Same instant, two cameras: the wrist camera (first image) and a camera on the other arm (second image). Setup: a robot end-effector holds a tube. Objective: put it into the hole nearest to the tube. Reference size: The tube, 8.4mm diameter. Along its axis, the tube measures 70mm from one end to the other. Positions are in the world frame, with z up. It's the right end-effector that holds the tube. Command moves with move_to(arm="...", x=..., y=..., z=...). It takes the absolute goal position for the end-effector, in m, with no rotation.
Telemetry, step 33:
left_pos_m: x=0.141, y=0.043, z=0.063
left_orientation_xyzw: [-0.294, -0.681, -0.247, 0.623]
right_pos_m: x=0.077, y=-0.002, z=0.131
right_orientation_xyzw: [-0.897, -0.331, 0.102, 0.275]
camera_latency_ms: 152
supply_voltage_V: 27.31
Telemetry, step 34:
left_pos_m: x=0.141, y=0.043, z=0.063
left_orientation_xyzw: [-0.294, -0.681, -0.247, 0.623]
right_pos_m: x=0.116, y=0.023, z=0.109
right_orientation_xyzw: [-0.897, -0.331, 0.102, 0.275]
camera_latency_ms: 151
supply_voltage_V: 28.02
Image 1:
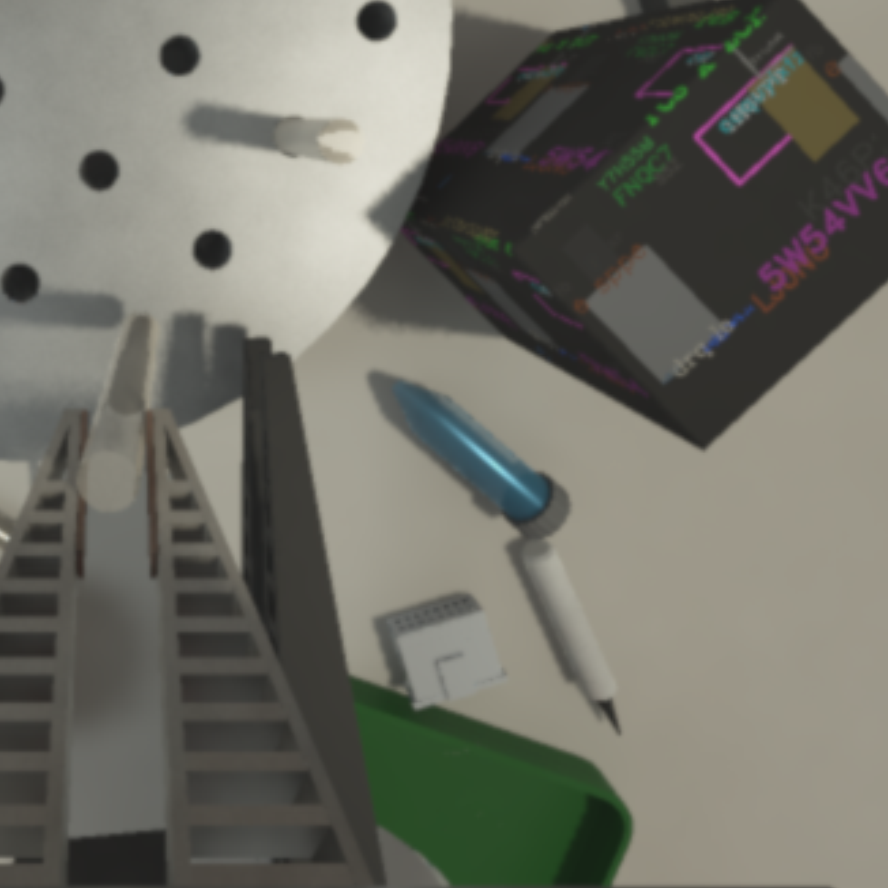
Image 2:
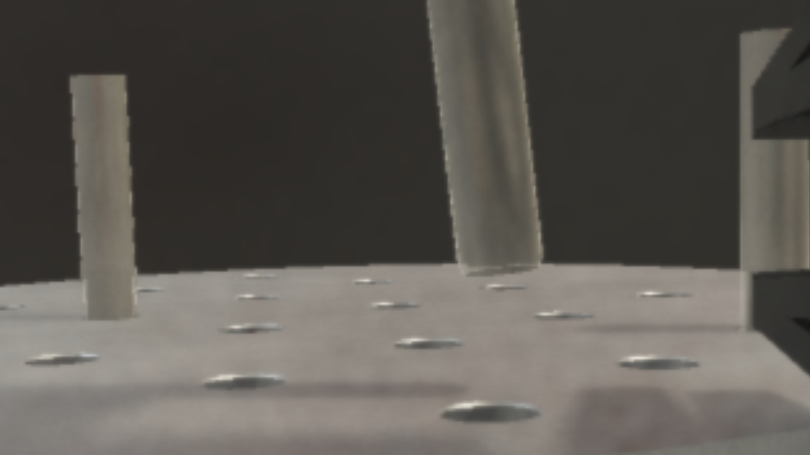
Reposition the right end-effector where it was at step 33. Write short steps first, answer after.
Now at x=0.116, y=0.023, z=0.109
Move by x=-0.039, y=-0.025, z=0.022
x: 0.116 - 0.039 = 0.077
y: 0.023 - 0.025 = -0.002
z: 0.109 + 0.022 = 0.131
Answer: move_to(arm="right", x=0.077, y=-0.002, z=0.131)
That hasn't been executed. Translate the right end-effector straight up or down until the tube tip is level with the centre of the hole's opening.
move_to(arm="right", x=0.116, y=0.023, z=0.097)
